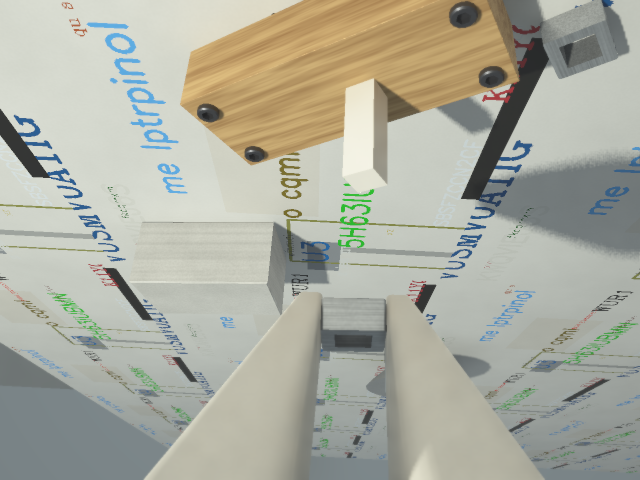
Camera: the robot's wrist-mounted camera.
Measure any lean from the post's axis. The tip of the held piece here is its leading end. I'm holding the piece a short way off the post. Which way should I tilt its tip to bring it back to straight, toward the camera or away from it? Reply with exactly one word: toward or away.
toward

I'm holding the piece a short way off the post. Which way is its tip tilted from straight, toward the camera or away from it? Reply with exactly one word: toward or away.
away

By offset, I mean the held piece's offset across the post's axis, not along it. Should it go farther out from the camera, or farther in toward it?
Farther in toward the camera, 17.1 mm.

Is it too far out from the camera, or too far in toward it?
Too far out from the camera, 17.1 mm.

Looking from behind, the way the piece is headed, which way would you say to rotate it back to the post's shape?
Counterclockwise.

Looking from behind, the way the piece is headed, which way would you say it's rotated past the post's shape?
Clockwise.
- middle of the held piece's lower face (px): [353, 310]
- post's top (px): [365, 180]
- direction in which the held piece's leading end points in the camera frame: [0.03, -0.87, 0.49]
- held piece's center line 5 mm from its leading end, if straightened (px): [352, 329]
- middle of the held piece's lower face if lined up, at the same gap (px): [363, 282]
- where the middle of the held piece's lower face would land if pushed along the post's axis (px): [355, 216]
